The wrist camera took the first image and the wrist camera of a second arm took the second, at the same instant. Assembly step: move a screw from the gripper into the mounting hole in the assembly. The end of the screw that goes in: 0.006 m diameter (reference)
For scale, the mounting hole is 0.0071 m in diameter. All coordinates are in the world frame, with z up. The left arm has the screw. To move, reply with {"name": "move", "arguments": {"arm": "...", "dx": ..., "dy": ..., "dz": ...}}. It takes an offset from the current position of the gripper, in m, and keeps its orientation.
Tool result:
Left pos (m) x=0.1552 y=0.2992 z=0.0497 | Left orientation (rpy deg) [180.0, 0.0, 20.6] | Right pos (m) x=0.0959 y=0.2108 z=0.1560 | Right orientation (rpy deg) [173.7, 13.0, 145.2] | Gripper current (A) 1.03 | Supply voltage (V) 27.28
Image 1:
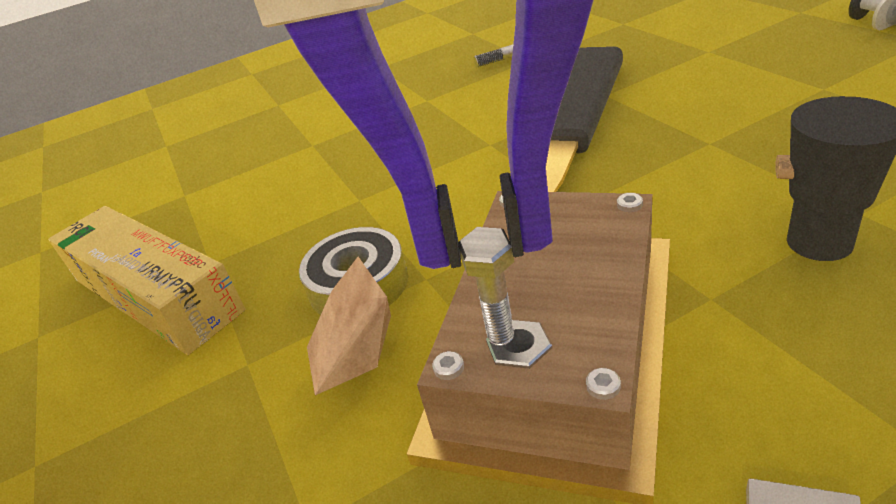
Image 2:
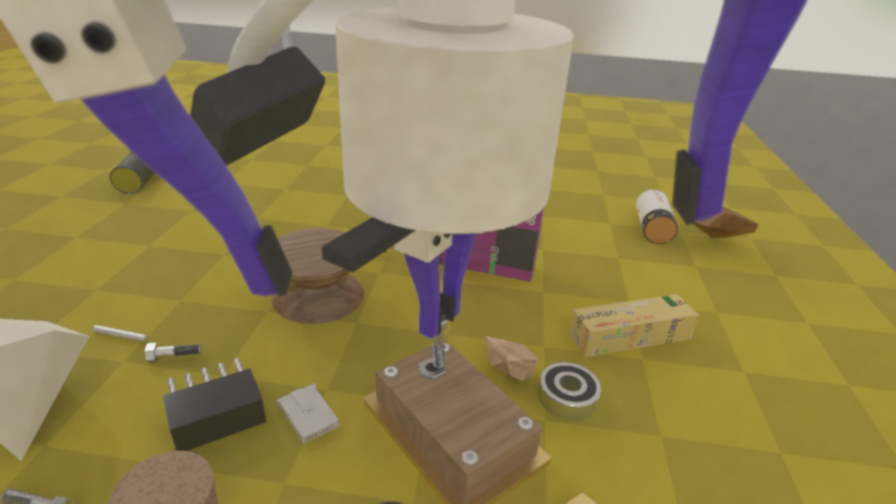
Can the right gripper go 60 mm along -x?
{"name": "move", "arguments": {"arm": "right", "dx": -0.0600, "dy": 0.0000, "dz": 0.0000}}
